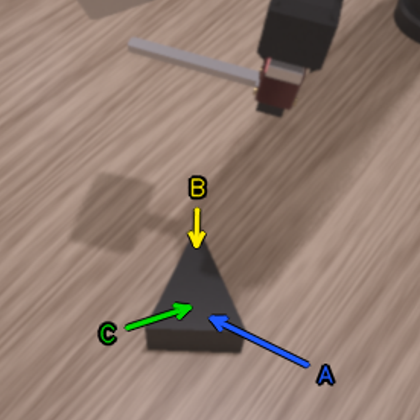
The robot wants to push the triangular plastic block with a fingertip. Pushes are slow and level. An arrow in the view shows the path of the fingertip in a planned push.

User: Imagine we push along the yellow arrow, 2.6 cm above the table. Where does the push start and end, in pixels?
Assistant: From (197, 209) to (196, 245)

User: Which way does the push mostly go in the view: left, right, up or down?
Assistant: down

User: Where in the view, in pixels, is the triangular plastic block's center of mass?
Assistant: (195, 304)

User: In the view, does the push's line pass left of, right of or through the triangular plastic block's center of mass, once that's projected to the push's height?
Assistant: Through it

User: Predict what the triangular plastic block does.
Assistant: It slides along with almost no turn.
